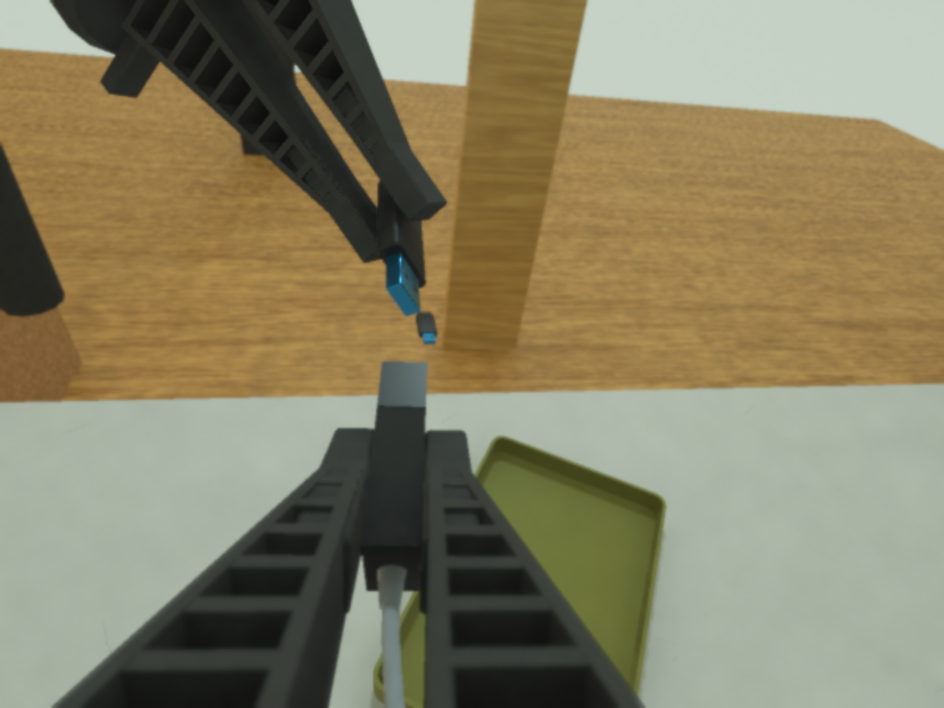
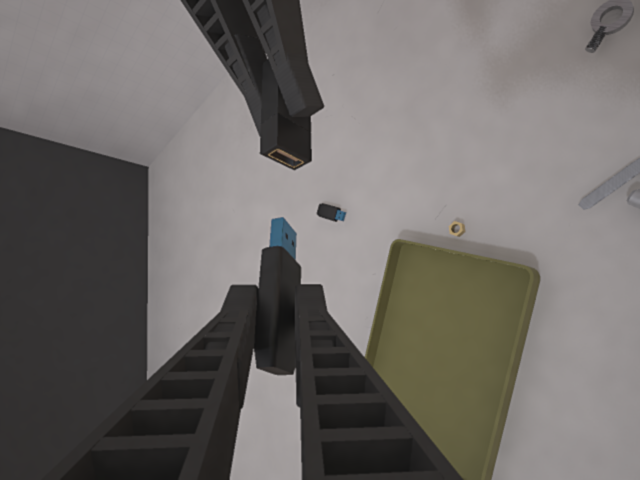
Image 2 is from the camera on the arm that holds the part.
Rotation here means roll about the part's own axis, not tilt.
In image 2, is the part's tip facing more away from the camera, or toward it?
away
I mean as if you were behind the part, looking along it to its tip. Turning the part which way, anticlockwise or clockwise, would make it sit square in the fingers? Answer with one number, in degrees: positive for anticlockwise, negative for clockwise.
-22
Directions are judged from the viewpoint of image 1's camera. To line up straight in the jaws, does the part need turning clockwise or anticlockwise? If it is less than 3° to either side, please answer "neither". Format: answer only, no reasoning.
anticlockwise
